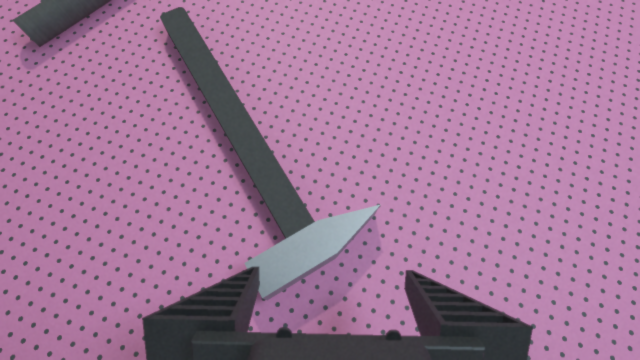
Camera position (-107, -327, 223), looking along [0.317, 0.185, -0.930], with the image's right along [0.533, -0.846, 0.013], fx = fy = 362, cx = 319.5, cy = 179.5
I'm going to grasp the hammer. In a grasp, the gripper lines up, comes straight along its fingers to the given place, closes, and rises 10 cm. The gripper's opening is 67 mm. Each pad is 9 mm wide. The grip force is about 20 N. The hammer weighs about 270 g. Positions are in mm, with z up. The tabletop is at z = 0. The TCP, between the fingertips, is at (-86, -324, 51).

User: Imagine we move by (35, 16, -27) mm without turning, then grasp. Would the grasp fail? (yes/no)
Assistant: yes

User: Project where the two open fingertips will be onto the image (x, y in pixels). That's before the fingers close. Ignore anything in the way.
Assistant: (279, 213) and (397, 216)

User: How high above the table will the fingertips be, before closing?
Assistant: 24 mm

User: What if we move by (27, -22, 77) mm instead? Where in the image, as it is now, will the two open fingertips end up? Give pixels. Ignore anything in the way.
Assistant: (341, 200) and (583, 206)

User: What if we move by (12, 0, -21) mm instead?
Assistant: (279, 260) and (406, 263)
